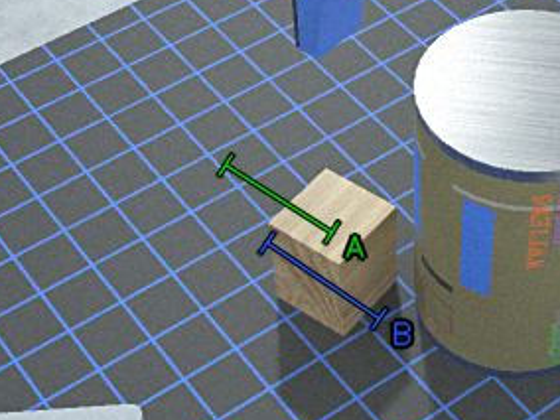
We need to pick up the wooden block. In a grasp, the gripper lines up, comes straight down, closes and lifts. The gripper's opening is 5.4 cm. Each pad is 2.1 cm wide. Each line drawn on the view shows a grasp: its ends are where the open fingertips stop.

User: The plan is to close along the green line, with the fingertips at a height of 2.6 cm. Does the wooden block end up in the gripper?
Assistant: No.
